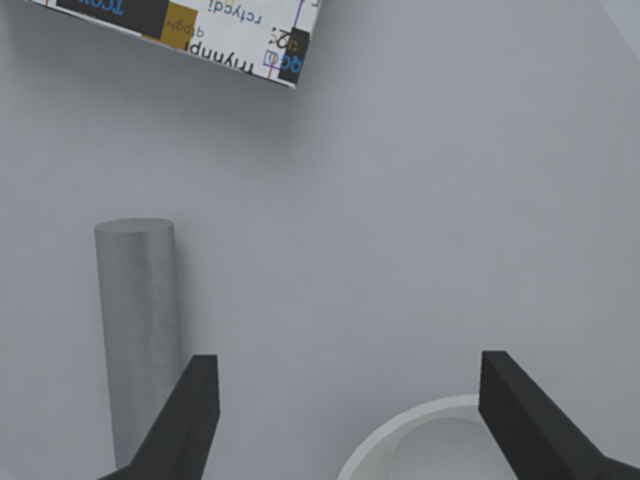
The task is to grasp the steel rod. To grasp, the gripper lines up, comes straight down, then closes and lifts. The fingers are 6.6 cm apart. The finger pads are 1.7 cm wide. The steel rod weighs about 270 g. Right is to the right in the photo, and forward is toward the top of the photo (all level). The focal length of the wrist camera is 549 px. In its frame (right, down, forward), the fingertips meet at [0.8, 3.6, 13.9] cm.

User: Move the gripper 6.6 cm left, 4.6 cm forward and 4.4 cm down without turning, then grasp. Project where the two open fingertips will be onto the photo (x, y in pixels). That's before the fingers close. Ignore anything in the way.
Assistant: [20, 184] and [235, 182]

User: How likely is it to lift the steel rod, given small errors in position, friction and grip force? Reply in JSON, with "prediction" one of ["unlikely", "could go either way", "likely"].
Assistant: {"prediction": "unlikely"}

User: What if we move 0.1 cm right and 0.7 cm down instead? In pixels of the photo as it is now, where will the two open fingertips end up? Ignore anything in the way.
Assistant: [228, 373] and [477, 369]

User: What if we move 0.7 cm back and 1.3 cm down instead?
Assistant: [226, 386] and [463, 382]
